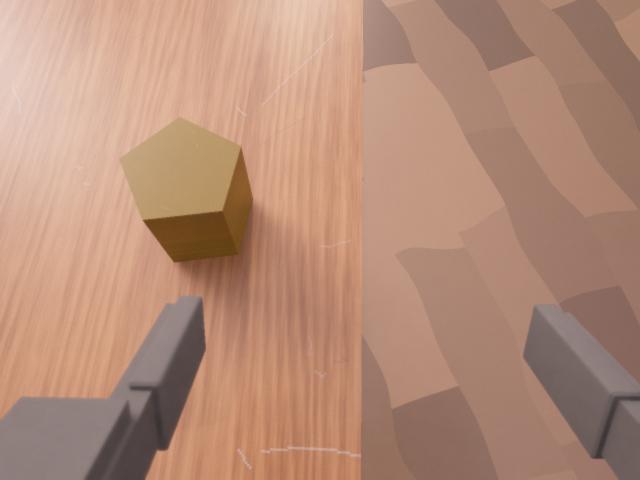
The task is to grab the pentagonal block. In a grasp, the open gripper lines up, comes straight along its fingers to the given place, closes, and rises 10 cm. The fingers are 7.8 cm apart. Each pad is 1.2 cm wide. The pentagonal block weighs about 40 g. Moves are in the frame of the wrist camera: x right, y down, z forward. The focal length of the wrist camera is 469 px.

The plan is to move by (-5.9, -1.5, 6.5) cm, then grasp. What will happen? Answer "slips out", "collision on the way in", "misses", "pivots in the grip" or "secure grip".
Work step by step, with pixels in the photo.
Open fingertips: (91, 252) and (297, 257)
Their height above the table: 0.9 cm
Way in: clear.
The fingers overlap it by 0.6 cm from their tips.
Width at the pads: 2.7 cm
Once gripped, the pads press on it about 20° from head-on.
Weight: about 40 g
Center of mass: (193, 196)
The pads can hold that.
Answer: secure grip

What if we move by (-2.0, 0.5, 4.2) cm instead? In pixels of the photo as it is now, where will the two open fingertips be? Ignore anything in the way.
(174, 317) and (411, 322)

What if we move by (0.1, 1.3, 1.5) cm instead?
(223, 361) and (507, 367)
